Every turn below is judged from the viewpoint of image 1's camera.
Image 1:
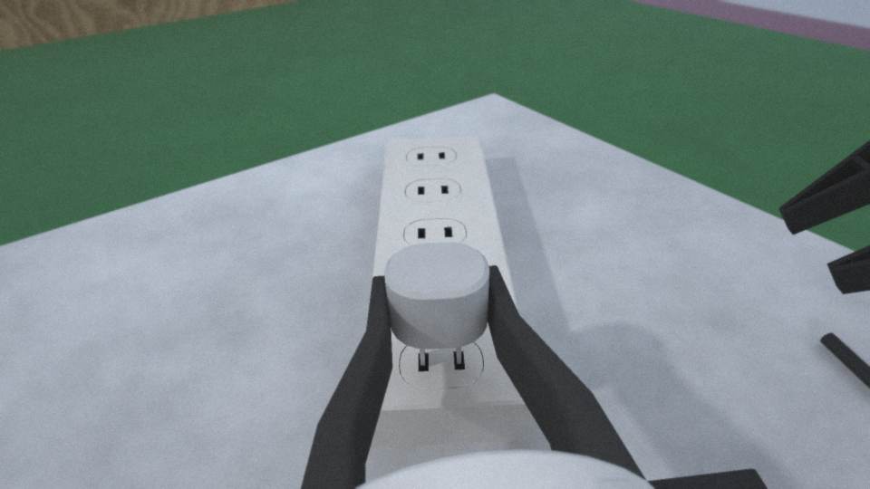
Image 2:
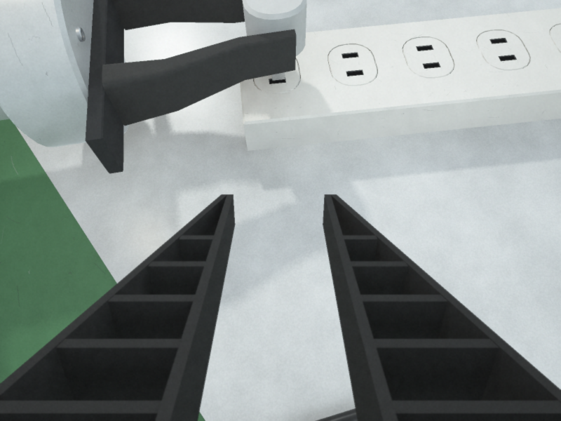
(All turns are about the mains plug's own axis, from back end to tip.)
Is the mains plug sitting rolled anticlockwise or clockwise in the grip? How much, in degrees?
4 degrees clockwise
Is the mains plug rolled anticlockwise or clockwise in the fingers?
clockwise
